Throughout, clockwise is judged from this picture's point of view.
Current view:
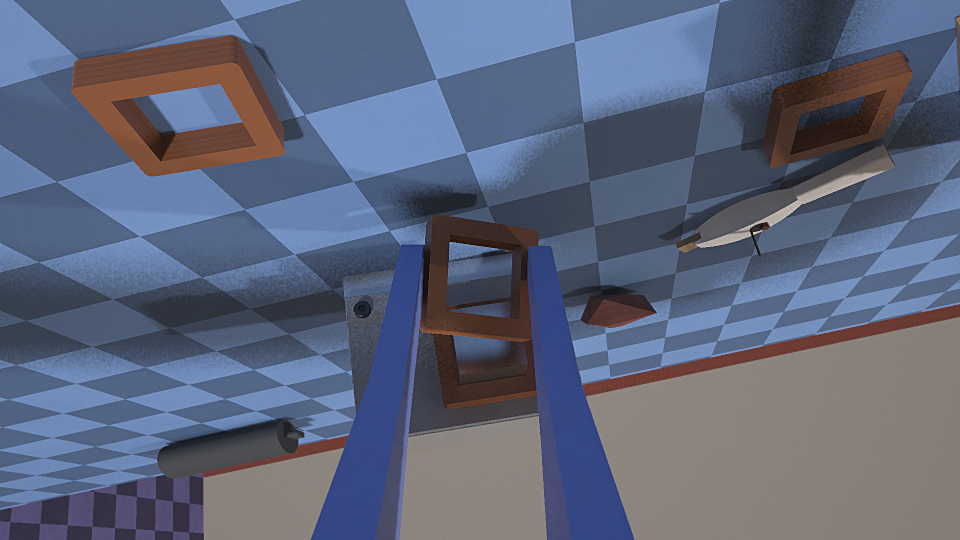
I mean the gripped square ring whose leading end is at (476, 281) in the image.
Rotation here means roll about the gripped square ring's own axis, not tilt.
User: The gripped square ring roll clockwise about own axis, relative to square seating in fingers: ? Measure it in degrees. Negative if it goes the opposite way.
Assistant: +2.2
